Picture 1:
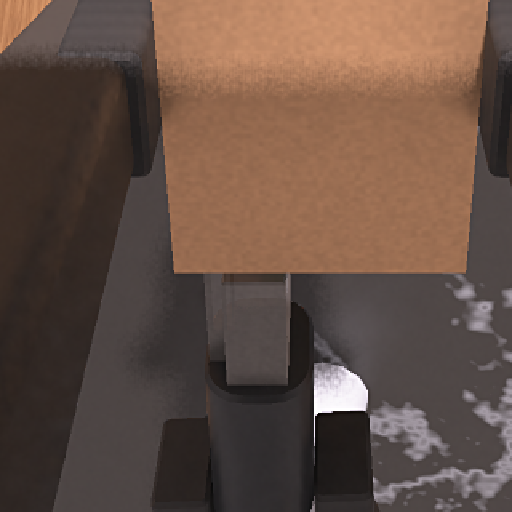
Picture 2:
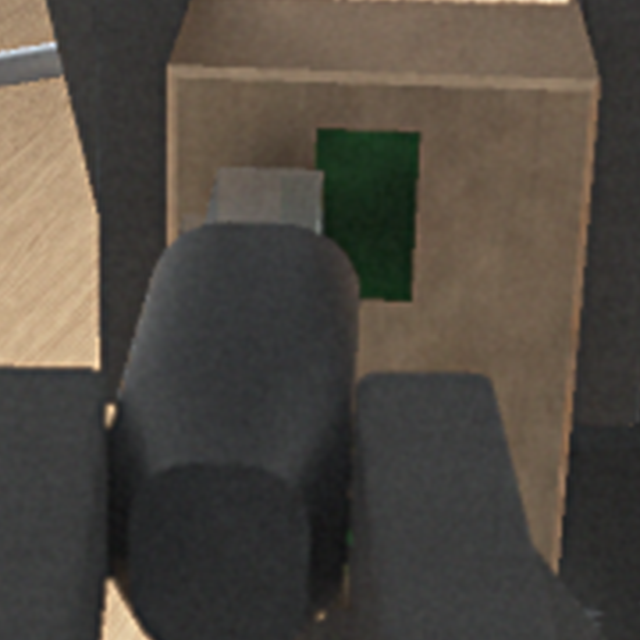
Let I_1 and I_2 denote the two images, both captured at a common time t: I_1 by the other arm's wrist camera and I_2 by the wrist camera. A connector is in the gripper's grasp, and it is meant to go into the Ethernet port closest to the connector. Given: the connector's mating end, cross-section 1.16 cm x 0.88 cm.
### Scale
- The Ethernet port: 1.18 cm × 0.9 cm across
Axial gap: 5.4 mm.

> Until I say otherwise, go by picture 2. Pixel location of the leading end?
(268, 254)

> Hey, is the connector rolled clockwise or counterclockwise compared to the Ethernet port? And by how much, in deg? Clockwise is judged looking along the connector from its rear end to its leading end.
0°

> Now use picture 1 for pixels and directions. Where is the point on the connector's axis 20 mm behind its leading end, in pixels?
(261, 375)

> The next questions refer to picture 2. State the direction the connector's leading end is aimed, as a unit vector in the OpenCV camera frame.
[0.06, -0.43, 0.90]

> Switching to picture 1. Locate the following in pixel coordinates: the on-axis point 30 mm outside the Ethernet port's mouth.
(313, 409)

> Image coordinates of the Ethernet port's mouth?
(312, 209)

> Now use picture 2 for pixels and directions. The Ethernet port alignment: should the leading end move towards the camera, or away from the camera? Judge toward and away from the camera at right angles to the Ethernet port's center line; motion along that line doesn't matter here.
Towards

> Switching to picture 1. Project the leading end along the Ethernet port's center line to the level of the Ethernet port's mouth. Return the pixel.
(255, 203)

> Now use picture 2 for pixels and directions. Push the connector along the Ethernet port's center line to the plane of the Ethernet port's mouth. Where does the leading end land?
(273, 226)

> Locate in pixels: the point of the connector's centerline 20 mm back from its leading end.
(249, 373)

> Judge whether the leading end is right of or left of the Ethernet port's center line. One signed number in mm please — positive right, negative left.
-6

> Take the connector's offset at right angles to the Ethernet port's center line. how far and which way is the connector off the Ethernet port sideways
6 mm left

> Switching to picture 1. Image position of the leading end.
(256, 243)

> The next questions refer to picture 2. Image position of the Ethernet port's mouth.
(364, 216)

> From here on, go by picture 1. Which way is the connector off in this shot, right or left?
It's off to the left.

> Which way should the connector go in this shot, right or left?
It should go right.
